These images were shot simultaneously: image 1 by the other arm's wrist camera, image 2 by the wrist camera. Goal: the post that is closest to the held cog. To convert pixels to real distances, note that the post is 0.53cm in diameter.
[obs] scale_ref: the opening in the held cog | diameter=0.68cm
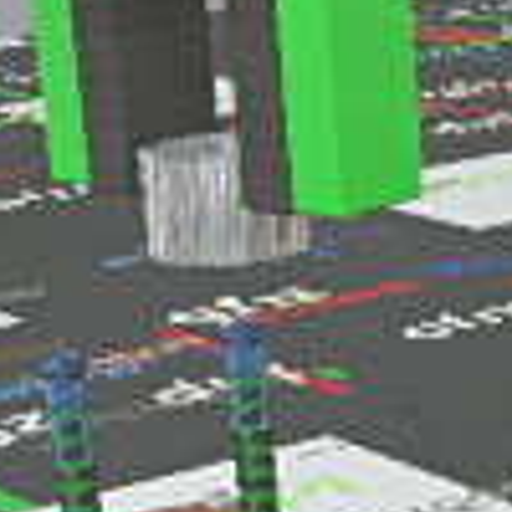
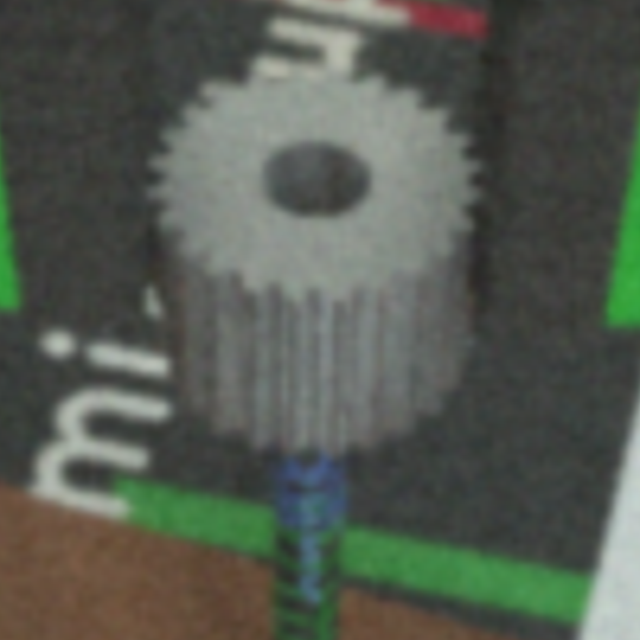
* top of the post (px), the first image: (241, 321)
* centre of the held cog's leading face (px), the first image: (231, 248)
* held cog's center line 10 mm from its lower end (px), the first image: (223, 169)
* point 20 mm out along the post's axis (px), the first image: (226, 165)
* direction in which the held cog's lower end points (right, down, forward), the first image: [0.05, 0.94, 0.34]
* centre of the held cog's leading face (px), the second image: (313, 341)
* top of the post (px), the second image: (310, 439)
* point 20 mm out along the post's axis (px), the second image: (315, 207)
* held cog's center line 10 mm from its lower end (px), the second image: (315, 218)
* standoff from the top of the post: 10 mm
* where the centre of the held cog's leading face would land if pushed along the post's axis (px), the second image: (310, 445)
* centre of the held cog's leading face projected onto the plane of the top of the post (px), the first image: (238, 322)
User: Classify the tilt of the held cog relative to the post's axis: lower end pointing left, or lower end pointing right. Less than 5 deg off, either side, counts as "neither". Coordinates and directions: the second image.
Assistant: neither
